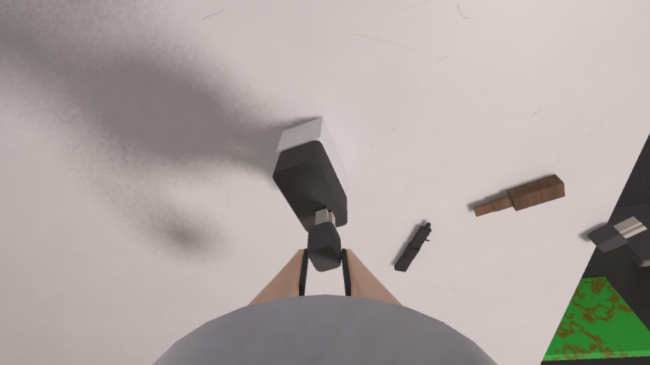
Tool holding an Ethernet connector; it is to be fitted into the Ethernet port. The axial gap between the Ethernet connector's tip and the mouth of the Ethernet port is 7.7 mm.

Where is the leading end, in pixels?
x=324, y=217

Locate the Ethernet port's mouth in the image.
x=323, y=215

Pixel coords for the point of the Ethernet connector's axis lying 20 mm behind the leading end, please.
x=324, y=240

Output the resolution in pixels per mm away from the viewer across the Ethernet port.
1.2

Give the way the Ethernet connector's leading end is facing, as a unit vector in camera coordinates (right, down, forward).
[0.00, -0.52, 0.86]

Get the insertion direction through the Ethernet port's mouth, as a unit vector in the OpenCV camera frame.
[0.05, -0.61, 0.79]

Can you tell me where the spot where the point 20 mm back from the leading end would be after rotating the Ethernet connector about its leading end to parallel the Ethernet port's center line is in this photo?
x=322, y=243

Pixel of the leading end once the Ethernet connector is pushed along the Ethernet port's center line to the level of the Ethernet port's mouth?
x=325, y=208

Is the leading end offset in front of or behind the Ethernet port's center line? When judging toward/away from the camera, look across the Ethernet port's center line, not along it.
in front

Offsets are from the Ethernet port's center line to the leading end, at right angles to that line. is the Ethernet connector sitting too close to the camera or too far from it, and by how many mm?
too close to the camera, 5.9 mm

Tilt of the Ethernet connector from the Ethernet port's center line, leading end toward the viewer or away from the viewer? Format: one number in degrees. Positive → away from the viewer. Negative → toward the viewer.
7

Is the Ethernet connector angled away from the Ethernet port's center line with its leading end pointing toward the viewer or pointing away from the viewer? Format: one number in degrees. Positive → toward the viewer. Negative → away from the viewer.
-7

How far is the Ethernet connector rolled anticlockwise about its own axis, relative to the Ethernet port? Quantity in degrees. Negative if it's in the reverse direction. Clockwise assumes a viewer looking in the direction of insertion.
0
